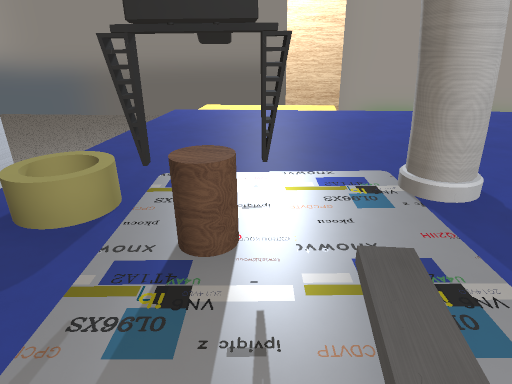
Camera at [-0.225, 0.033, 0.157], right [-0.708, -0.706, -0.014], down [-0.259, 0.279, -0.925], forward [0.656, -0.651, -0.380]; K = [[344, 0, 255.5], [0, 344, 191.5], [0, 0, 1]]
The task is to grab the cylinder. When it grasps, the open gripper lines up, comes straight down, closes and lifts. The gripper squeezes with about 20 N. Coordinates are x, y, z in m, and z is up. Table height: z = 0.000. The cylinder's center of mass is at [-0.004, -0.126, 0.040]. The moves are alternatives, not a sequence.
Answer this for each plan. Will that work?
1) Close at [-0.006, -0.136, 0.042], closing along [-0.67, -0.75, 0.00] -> Yes.
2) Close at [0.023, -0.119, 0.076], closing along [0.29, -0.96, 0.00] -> No.
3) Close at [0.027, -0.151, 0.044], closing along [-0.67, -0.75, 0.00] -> No.
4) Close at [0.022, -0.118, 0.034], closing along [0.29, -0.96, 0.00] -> No.
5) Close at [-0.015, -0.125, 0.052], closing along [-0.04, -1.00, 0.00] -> Yes.
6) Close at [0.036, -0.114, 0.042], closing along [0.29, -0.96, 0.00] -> No.
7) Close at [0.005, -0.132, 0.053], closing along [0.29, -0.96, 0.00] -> Yes.
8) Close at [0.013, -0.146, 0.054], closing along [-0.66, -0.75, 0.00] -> No.
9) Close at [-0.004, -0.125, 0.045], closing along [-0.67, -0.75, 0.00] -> Yes.
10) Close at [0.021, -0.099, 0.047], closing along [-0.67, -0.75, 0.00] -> No.
